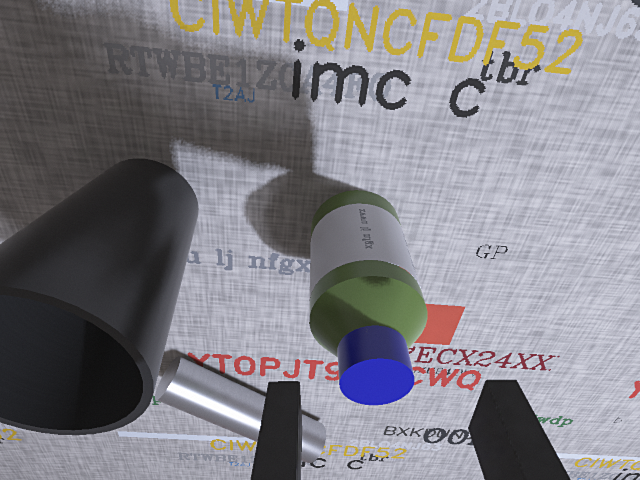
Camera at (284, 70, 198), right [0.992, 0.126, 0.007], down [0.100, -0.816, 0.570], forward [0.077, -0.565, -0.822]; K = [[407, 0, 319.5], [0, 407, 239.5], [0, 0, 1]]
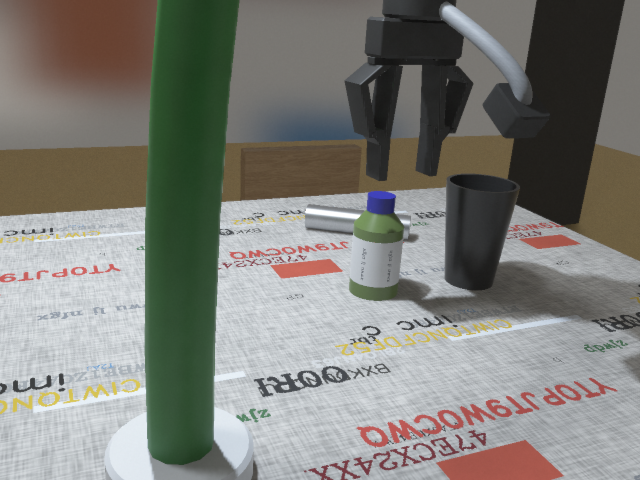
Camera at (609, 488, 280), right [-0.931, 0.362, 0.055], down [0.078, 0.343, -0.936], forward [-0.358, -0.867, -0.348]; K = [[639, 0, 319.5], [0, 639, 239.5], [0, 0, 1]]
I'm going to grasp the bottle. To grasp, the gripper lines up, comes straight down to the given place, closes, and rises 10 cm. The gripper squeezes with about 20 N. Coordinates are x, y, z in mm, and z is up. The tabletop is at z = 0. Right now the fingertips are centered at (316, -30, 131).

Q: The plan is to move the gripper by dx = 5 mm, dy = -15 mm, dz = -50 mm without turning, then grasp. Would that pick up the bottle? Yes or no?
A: Yes
